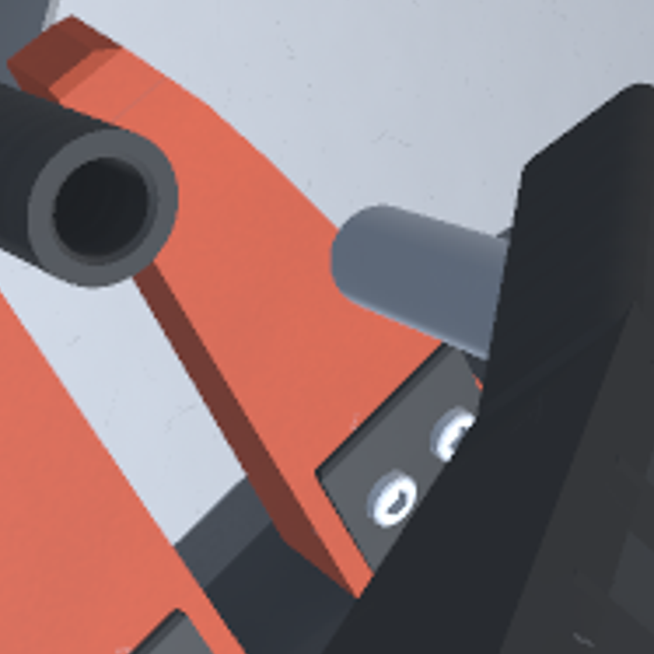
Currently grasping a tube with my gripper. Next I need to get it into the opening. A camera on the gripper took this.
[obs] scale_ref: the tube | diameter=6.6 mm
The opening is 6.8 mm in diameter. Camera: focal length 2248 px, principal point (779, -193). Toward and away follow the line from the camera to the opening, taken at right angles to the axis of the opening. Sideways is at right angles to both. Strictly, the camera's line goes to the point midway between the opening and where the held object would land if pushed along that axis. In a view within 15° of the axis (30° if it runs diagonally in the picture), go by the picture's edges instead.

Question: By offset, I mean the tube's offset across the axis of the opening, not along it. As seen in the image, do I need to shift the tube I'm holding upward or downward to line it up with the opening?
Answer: downward
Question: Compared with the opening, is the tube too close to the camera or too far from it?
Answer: Too far
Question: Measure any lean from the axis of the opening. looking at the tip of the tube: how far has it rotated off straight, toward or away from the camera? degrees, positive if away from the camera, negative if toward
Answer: +13°
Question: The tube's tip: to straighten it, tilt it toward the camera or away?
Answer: Toward, by 13°.
